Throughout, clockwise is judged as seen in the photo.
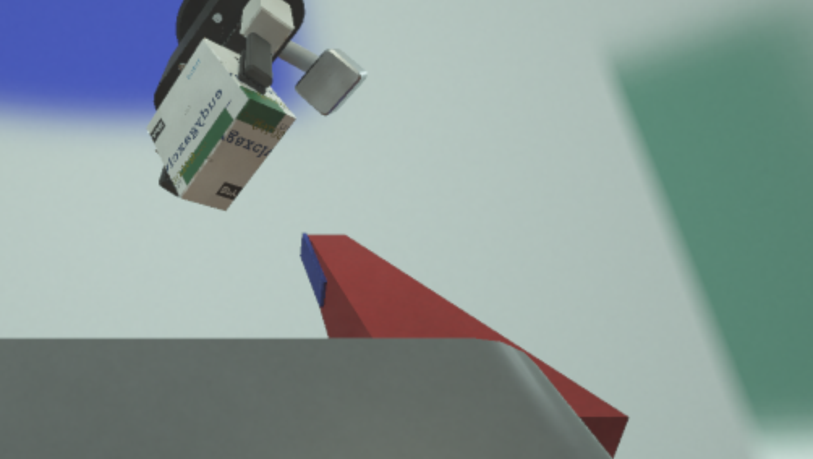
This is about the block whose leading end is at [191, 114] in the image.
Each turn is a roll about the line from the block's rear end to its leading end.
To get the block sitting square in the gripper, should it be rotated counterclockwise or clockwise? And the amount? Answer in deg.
clockwise, 5 degrees
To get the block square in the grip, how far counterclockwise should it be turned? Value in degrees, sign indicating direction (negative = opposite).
-5
